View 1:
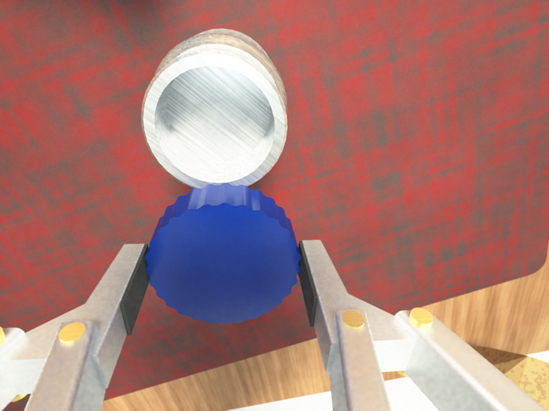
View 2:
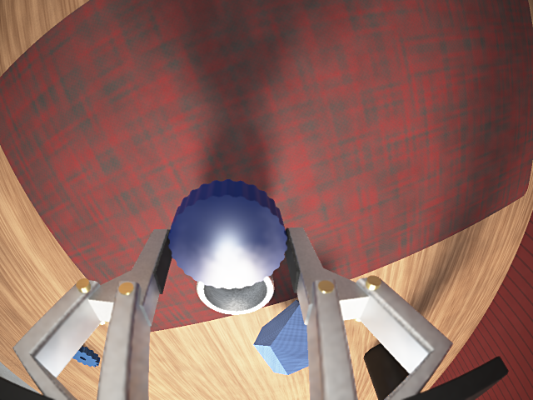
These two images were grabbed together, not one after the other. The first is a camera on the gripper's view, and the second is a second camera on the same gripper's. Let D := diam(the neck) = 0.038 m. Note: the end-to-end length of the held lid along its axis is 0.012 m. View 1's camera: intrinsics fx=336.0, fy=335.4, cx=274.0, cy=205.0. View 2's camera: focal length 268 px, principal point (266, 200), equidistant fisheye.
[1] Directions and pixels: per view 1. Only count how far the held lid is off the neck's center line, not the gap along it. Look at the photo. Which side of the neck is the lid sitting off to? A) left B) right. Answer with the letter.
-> B

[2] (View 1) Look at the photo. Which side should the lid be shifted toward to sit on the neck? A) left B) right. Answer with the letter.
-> A

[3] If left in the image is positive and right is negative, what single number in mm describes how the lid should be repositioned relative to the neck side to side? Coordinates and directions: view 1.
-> +6.4 mm

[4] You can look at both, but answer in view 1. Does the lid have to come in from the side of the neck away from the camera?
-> Yes
